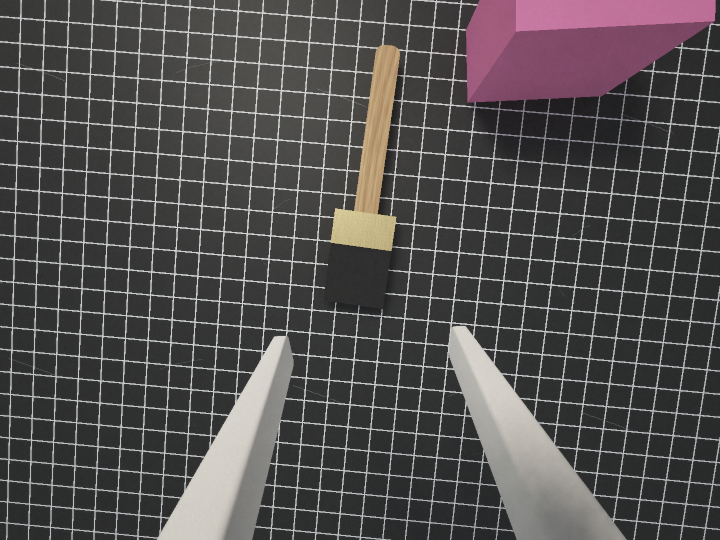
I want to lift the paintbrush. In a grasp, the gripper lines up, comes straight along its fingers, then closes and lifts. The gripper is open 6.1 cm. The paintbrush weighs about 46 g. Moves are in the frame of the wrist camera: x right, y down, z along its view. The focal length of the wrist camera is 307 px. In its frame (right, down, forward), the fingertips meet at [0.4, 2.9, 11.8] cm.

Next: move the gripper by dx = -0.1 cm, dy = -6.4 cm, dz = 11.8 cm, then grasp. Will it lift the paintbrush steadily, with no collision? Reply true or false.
true

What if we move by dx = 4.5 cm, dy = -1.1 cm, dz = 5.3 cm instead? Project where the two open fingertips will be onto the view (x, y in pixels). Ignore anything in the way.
[393, 303] and [503, 297]

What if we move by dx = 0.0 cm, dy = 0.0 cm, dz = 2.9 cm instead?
[304, 333] and [432, 326]

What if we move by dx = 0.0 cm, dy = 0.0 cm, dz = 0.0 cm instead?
[291, 348] and [449, 339]

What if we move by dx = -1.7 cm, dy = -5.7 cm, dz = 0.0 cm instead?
[246, 200] and [404, 190]
